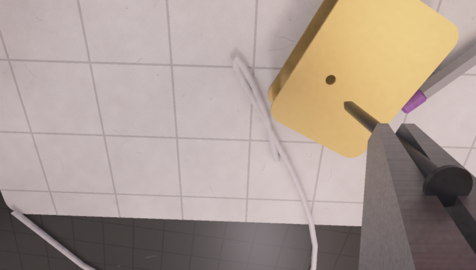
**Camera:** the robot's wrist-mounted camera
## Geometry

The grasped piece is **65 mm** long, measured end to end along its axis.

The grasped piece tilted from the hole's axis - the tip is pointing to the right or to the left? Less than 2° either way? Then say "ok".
ok
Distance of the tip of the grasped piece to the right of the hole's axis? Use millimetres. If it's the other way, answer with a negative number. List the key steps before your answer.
Tip at [344, 102], hole at [330, 79]
Gap along the axis ≈ 29.0 mm
Pushed straight in, it lands at [327, 80]
Its miss has a component of 3.6 px to the left
Scale that way ≈ 2.12 px/mm
Offset = 3.6 / 2.12 = 1.7 mm
=> -1.7
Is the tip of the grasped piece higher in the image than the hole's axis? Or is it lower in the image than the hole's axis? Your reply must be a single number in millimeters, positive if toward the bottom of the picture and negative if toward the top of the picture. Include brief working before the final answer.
Tip at [344, 102], hole at [330, 79]
Gap along the axis ≈ 29.0 mm
Pushed straight in, it lands at [327, 80]
Its miss has a component of 0.1 px toward the bottom of the picture
Scale that way ≈ 2.07 px/mm
Offset = 0.1 / 2.07 = 0.0 mm
=> 0.0
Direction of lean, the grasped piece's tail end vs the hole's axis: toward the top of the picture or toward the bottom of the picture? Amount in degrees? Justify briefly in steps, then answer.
Tip at [344, 102]
50 mm back along its center line: [408, 154]
If it were straight, that would be at [401, 175]
The difference has a component of 20.7 px toward the top of the picture
At about 3.61 px/mm, that's 20.7 / 3.61 = 5.7 mm
Its tail end leans asin(5.7 / 50) = 7° that way, so its tip points toward the bottom of the picture
=> 7° up
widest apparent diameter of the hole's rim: 11 px
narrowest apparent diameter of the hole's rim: 10 px
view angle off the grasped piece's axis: 23°
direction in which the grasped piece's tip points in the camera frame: [0.01, -0.35, 0.94]
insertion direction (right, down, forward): [0.02, -0.46, 0.89]
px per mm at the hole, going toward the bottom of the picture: 2.1
